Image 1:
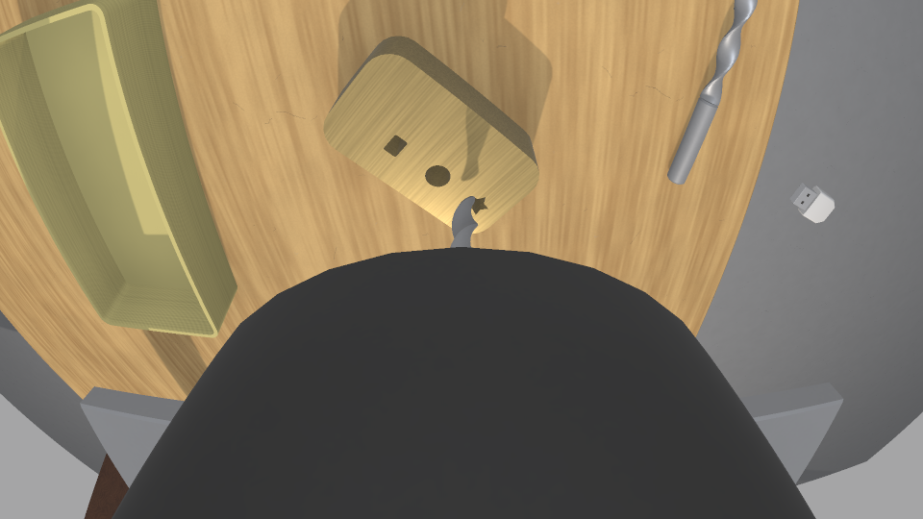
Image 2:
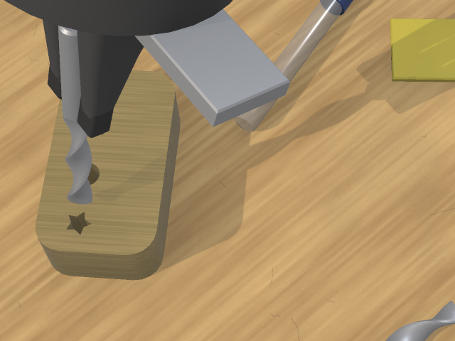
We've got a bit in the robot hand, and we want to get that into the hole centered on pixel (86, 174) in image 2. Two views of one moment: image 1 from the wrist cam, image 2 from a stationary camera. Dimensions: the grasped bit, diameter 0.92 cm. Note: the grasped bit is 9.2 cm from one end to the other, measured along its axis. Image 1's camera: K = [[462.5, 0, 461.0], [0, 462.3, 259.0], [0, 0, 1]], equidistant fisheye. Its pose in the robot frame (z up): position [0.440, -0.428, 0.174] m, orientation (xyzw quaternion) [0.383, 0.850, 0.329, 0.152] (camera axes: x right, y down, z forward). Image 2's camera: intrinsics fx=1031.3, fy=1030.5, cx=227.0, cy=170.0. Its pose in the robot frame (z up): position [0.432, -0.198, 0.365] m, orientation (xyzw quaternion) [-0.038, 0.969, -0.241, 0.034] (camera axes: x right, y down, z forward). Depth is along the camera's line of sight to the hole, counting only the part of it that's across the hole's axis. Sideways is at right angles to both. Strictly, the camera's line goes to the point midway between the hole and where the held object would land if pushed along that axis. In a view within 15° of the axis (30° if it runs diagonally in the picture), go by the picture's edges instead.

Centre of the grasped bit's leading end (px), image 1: (466, 204)
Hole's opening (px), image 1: (437, 176)
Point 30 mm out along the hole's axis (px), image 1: (433, 224)
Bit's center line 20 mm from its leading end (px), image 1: (464, 228)
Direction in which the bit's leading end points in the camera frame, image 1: [0.03, -0.52, 0.86]
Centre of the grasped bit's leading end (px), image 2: (79, 199)
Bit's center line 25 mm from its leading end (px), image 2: (78, 158)
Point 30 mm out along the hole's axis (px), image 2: (72, 134)
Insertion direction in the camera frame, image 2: [0.05, 0.47, 0.88]
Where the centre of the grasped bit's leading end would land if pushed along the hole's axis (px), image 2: (82, 207)
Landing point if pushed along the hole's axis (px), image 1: (465, 194)
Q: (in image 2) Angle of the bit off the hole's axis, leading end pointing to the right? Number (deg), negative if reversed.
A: -10.6
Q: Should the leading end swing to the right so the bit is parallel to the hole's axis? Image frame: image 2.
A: Yes
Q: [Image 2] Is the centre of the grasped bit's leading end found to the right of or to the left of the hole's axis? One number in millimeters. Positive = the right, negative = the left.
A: -5.7
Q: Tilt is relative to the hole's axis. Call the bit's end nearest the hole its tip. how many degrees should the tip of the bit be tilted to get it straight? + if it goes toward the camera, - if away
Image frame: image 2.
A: -4.3°
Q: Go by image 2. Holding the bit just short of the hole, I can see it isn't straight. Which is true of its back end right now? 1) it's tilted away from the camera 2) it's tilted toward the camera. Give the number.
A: 1
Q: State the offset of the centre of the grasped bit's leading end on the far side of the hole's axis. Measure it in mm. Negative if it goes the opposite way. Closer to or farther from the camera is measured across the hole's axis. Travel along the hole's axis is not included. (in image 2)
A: -12.6
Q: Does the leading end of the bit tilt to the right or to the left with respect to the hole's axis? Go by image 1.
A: Right
